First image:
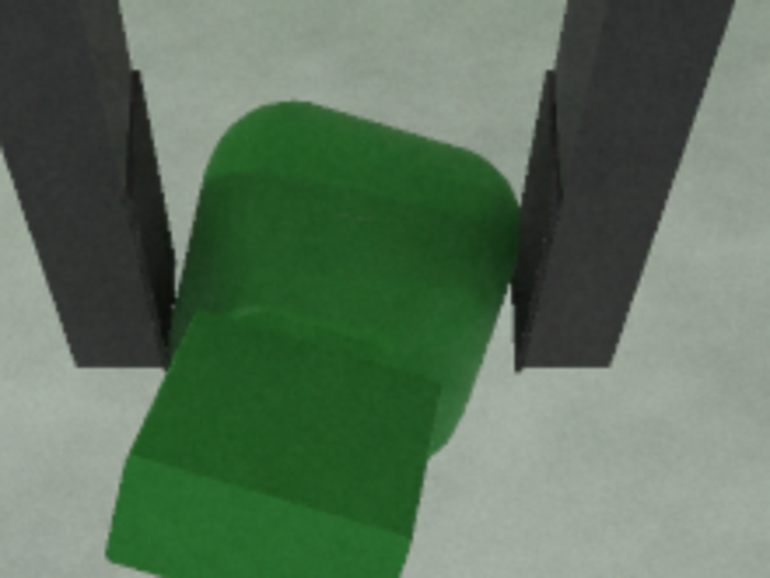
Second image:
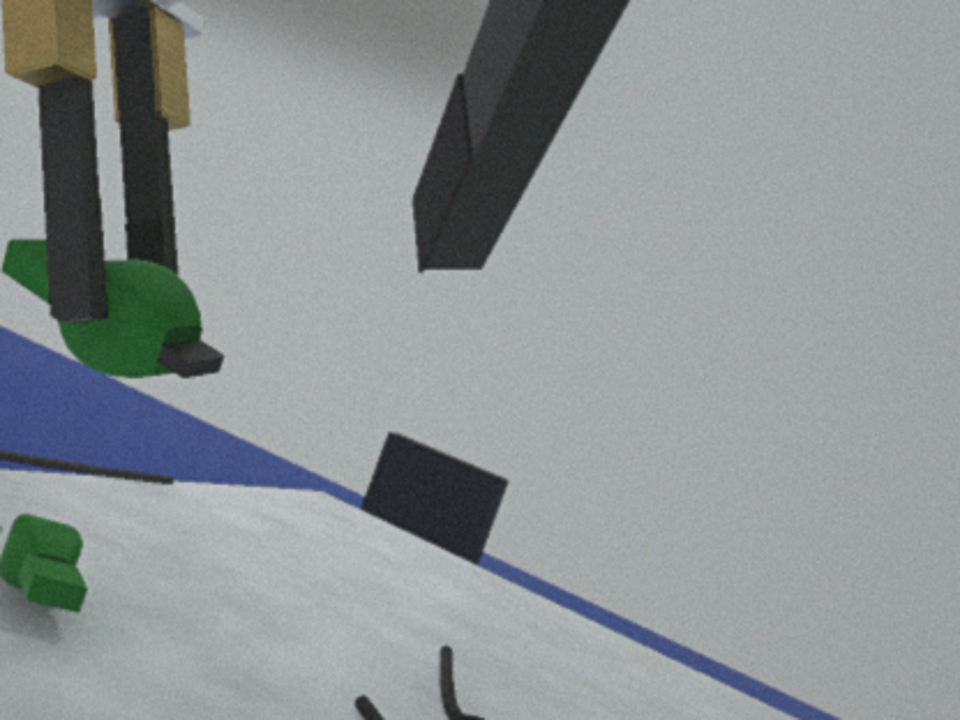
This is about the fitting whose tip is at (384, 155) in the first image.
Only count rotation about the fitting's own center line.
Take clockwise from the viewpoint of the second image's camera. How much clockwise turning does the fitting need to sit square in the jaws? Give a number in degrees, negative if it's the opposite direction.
14
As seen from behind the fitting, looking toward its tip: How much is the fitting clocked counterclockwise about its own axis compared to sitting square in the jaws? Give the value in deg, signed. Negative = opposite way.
-14
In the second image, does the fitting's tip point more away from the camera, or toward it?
Toward
